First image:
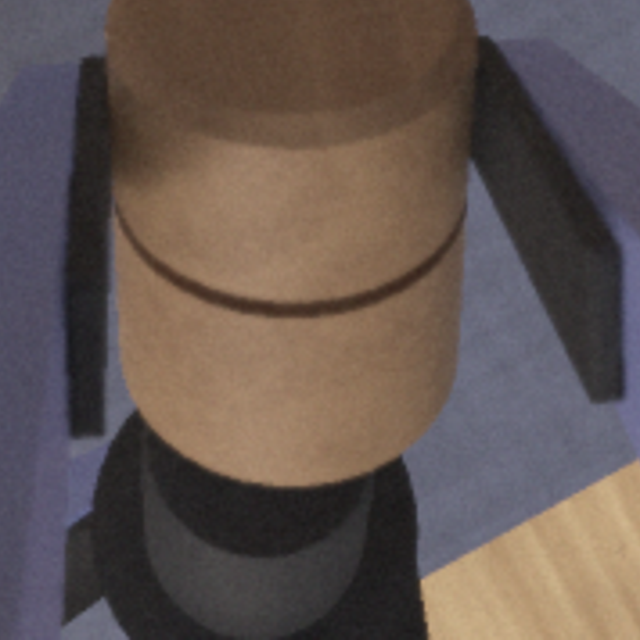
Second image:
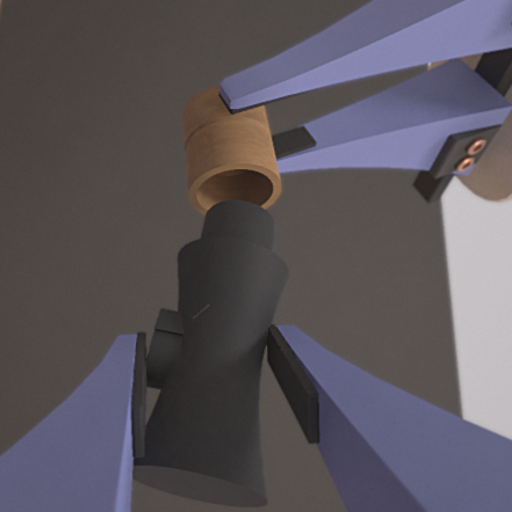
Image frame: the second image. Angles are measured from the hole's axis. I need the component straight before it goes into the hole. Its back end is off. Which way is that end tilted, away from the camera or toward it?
Toward the camera.
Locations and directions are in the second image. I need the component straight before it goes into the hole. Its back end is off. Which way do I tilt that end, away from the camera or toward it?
Away from the camera.
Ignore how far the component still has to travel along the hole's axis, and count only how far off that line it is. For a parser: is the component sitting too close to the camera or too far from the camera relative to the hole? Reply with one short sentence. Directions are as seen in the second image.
It is too close to the camera.
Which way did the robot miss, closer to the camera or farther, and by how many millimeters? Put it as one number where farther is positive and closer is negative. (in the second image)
-1.7 mm
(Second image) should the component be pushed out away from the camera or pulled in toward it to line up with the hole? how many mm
pushed out away from the camera, 1.7 mm
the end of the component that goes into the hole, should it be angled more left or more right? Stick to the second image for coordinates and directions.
left
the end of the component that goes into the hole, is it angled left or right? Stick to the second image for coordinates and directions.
right
